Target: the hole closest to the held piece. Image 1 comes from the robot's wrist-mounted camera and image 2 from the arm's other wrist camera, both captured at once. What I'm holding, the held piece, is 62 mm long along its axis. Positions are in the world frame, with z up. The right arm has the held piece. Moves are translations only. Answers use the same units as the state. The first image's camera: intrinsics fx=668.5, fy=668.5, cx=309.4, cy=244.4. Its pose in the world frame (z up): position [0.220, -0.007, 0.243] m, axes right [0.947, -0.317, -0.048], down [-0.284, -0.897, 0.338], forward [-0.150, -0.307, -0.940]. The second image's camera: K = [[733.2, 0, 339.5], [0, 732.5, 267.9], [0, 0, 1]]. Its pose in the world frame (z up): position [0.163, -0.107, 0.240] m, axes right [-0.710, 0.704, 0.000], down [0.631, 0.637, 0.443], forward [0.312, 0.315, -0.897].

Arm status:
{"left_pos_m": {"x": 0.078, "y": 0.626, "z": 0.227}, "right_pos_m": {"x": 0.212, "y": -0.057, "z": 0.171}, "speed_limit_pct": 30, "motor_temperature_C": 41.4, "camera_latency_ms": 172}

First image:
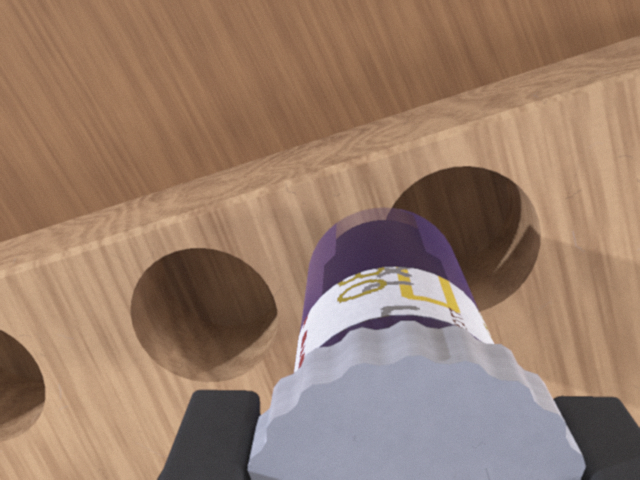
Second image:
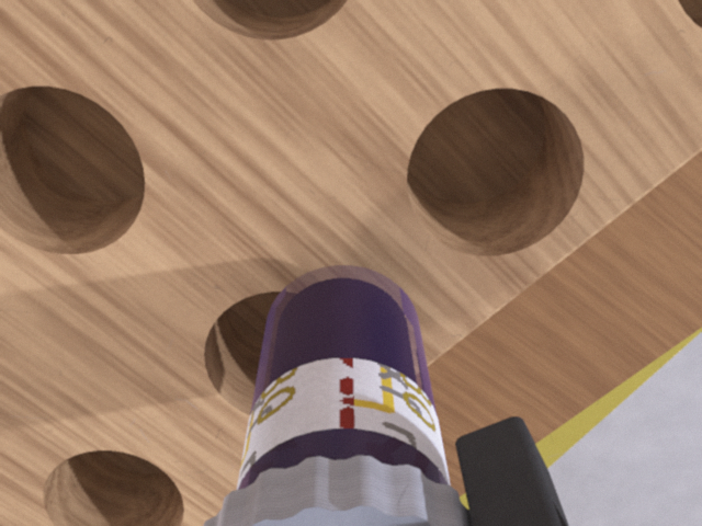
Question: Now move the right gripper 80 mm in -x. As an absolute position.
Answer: {"x": 0.132, "y": -0.057, "z": 0.171}
